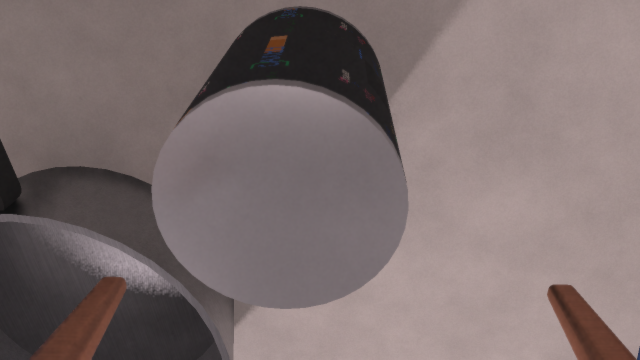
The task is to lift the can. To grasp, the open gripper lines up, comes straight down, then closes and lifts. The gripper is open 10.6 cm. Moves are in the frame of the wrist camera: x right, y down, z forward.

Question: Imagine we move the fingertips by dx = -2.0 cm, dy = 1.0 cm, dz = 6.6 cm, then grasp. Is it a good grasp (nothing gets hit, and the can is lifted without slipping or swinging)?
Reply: No.
